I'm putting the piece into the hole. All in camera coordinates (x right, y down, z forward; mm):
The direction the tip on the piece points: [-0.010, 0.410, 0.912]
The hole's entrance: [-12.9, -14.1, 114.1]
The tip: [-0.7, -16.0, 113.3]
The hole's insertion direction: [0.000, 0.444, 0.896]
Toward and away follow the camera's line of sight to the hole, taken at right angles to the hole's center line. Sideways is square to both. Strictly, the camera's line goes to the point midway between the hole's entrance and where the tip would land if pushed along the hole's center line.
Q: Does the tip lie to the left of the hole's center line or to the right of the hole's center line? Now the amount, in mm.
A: 12.3 mm right
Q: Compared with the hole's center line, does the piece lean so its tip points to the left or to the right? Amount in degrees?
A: 0.4° left
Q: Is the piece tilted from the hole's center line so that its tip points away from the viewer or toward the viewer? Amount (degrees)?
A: 2.2° away
